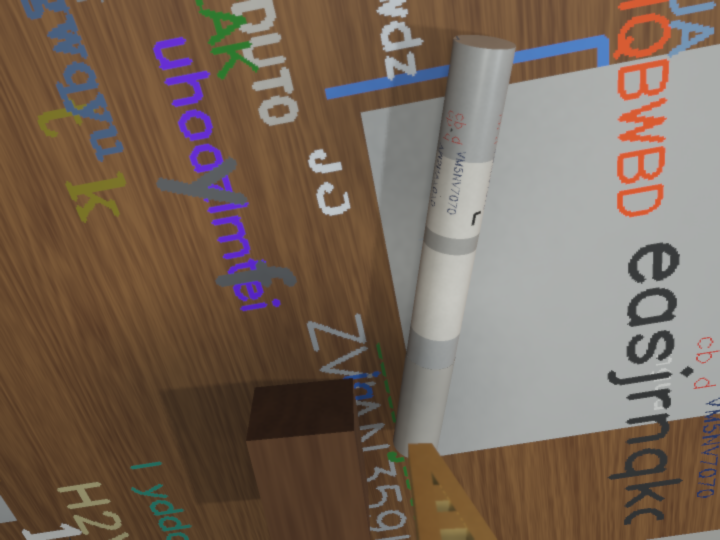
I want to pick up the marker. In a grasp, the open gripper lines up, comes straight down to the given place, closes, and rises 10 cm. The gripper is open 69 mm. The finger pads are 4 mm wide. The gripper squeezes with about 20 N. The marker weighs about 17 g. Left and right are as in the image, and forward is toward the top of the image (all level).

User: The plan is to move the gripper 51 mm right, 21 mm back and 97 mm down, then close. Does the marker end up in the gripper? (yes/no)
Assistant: yes

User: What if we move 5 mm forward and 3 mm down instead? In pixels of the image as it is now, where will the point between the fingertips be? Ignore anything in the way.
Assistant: (202, 428)

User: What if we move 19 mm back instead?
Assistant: (214, 535)

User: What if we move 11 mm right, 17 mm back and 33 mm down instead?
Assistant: (287, 403)

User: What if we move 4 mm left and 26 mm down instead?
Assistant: (204, 365)

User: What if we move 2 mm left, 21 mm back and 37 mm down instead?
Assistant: (232, 407)
